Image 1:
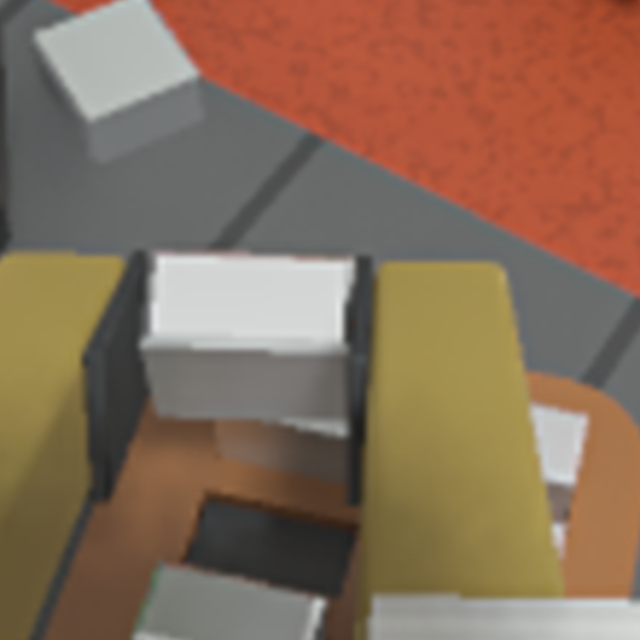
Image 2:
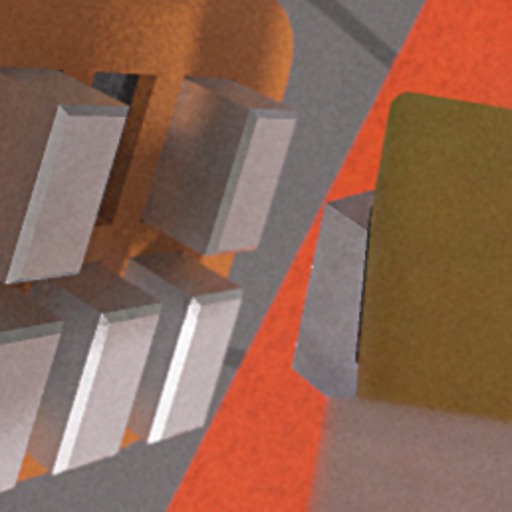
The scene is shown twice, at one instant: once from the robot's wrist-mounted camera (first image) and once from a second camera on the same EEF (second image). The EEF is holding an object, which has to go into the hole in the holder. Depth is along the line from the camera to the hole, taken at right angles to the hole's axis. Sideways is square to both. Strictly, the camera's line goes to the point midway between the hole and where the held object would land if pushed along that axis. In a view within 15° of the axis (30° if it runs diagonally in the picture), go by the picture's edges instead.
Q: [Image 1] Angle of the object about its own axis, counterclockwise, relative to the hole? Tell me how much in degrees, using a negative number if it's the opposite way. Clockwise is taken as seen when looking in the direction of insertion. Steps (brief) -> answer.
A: Across its leading end, its midline runs from (170, 376) to (341, 382)
Matched to the hole, that would run from (174, 359) to (338, 399)
So it's rolled about 13° counterclockwise
=> +13
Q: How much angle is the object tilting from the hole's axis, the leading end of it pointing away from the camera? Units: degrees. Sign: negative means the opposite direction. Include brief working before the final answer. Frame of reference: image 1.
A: If it were straight, the object would be seen about 32° from end-on
It's seen about 23° from end-on
Its back end leans 32 - 23 = 9° toward the camera, so its leading end points away from the camera
=> +9
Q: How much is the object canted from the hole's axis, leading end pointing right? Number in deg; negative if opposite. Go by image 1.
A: -1
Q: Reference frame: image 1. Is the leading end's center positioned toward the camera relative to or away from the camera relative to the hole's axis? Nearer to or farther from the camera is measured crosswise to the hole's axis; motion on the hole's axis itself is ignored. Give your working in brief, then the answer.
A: Image 1: leading end at (256, 379), hole at (271, 543)
Image 2: leading end at (336, 270), hole at (104, 150)
Let g be the gap along the axis, d the offset away from image 1's camera, and s the offset to the right in image 1
s ≈ 0.5 mm
In image 1 it looks 18.1 mm out along the axis: 0.43 g + 0.9 d = 18.1
In image 2 it looks 29.7 mm out along the axis: 0.74 g + 0.49 d + 0.46 s = 29.7
Solving: g = 38.8 mm, d = 1.6 mm
=> Away
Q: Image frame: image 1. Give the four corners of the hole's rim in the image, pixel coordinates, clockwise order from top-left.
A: (205, 489), (360, 523), (339, 599), (180, 563)
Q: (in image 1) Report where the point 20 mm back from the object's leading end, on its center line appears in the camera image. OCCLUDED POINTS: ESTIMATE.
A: (249, 299)
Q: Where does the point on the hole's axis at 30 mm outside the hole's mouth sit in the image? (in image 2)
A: (271, 241)
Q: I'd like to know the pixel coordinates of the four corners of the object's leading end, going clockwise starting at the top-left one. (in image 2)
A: (324, 204), (379, 189), (348, 331), (294, 353)
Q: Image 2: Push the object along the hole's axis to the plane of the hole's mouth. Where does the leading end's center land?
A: (113, 149)
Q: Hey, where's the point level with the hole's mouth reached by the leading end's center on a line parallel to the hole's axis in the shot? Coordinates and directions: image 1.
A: (274, 532)
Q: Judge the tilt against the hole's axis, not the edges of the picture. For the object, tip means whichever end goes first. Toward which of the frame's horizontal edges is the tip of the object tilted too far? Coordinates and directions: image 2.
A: Toward the top edge
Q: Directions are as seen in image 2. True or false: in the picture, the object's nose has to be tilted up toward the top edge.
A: False
